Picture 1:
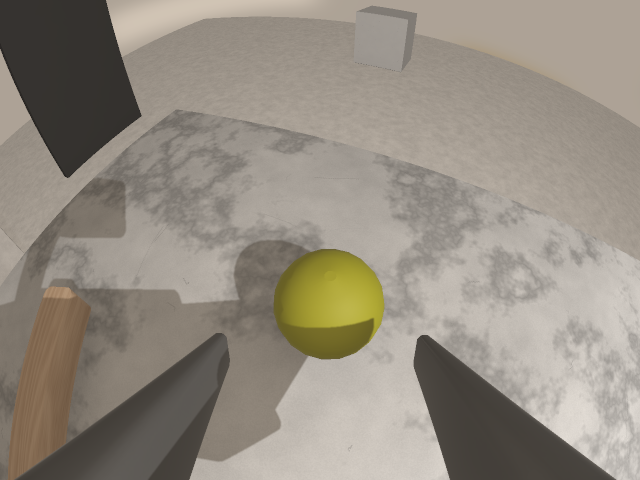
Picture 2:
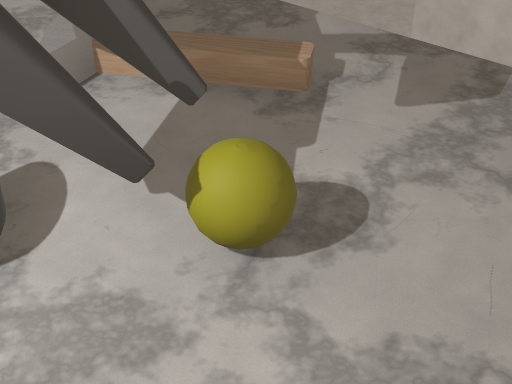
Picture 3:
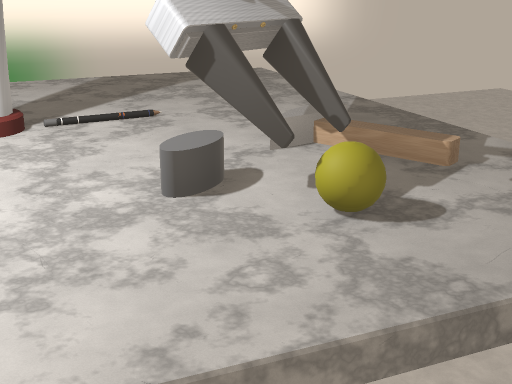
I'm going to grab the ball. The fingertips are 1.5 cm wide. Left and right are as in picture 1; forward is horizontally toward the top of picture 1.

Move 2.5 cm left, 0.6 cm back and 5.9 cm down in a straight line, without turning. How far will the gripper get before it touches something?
About 5.3 cm
